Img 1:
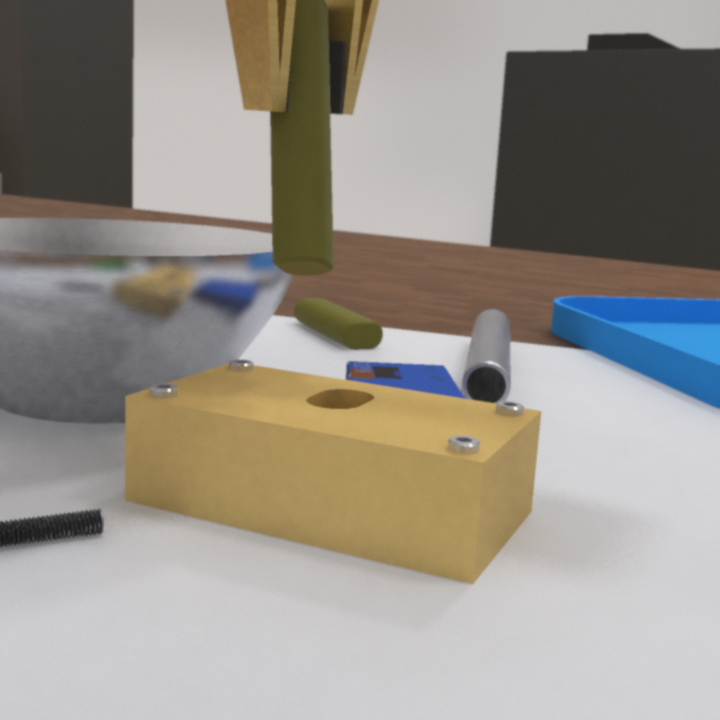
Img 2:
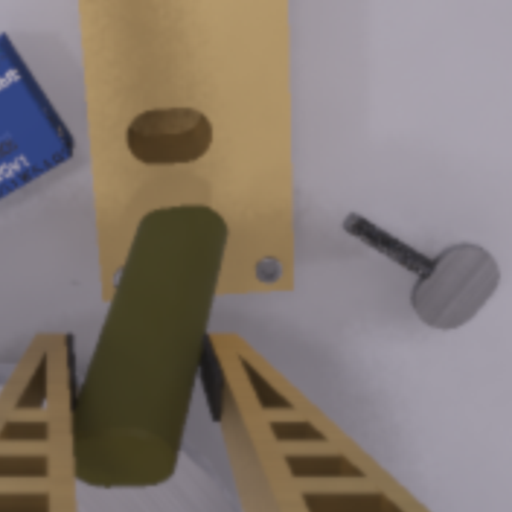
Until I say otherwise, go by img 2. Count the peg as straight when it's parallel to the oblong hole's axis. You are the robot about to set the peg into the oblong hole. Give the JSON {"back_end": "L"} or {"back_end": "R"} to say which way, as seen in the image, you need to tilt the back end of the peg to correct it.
{"back_end": "R"}
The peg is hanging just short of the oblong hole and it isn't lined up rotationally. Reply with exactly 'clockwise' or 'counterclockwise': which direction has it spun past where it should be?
counterclockwise
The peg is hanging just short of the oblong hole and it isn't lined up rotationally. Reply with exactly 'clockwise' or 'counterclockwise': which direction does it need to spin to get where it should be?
clockwise
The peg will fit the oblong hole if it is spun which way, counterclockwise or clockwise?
clockwise
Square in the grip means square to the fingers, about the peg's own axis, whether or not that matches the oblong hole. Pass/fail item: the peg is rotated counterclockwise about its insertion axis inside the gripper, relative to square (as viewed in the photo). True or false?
True
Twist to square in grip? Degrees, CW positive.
+19.8°
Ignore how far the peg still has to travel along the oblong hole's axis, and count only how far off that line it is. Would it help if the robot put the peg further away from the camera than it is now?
No
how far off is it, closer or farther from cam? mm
farther, 10.0 mm
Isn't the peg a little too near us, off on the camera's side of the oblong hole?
No
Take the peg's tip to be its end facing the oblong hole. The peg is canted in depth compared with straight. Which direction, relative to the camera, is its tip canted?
Toward the camera
